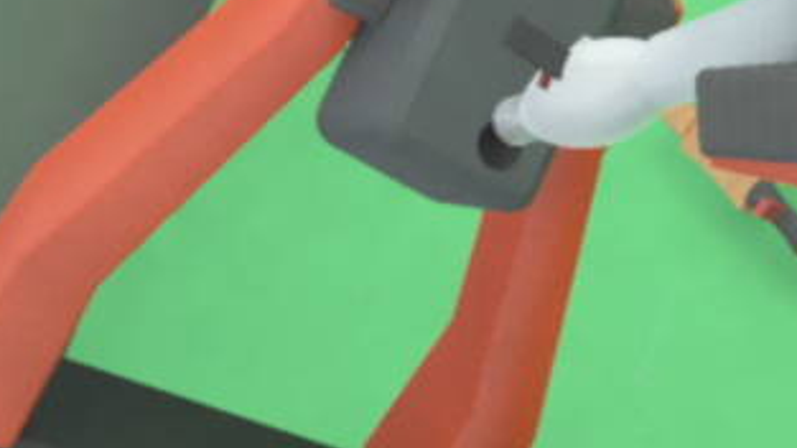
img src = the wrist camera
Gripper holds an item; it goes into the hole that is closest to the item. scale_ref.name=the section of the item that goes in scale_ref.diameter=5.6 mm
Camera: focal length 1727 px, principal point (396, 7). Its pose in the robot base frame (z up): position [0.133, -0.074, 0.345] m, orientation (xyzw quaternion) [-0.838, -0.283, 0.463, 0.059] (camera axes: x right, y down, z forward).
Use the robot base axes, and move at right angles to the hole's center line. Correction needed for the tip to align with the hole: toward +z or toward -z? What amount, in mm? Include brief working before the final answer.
Move toward the bottom of the picture ≈ 2.8 mm, along [0.45, -0.85, -0.27]
Move further from the camera ≈ 4.3 mm, along [0.08, 0.34, -0.94]
z: 2.8 × -0.27 + 4.3 × -0.94 = -4.8 mm
Answer: 4.8 mm -z

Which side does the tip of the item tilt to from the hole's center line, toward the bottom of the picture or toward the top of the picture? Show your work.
Tip at (512, 122)
30 mm back along its center line: (680, 65)
If it were straight, that would be at (652, 130)
The difference has a component of 67.1 px toward the top of the picture
At about 9.68 px/mm, that's 67.1 / 9.68 = 6.9 mm
Its tail end leans asin(6.9 / 30) = 13° that way, so its tip points toward the bottom of the picture
Answer: Down

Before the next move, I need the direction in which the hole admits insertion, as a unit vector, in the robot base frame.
[-0.89, -0.40, -0.22]

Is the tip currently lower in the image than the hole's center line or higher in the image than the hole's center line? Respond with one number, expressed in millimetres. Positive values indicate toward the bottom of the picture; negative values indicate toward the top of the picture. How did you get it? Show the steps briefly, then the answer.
Tip at (512, 122), hole at (500, 144)
Gap along the axis ≈ 10.9 mm
Pushed straight in, it lands at (470, 120)
Its miss has a component of 22.4 px toward the top of the picture
Scale that way ≈ 8.05 px/mm
Offset = 22.4 / 8.05 = 2.8 mm
Answer: -2.8

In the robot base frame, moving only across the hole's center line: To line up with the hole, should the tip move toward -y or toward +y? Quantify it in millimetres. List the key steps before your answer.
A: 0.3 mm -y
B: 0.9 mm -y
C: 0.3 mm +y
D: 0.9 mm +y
Move toward the bottom of the picture ≈ 2.8 mm, along [0.45, -0.85, -0.27]
Move further from the camera ≈ 4.3 mm, along [0.08, 0.34, -0.94]
y: 2.8 × -0.85 + 4.3 × 0.34 = -0.9 mm
Answer: B

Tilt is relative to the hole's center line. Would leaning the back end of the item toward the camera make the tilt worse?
No

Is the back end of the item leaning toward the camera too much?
No

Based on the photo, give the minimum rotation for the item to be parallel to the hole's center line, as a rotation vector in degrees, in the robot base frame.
[4, -2, -15]

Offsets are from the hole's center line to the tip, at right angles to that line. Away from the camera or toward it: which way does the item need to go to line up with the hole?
away

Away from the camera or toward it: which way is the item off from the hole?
toward

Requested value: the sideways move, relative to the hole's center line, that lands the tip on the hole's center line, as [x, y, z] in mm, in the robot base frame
[1.6, -0.9, -4.8]

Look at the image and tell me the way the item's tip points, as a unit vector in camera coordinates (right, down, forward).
[-0.53, 0.25, 0.81]
